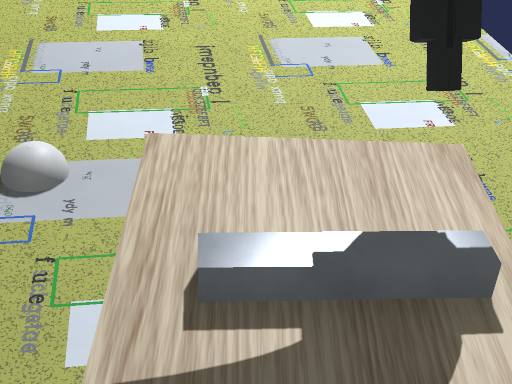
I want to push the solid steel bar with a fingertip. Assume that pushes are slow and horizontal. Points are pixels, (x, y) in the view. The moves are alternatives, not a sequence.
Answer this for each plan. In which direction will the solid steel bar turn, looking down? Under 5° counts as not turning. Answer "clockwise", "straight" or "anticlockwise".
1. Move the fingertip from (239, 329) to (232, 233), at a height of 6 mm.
clockwise
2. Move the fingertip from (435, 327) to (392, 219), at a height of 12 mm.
anticlockwise
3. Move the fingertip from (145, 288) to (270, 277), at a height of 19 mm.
straight
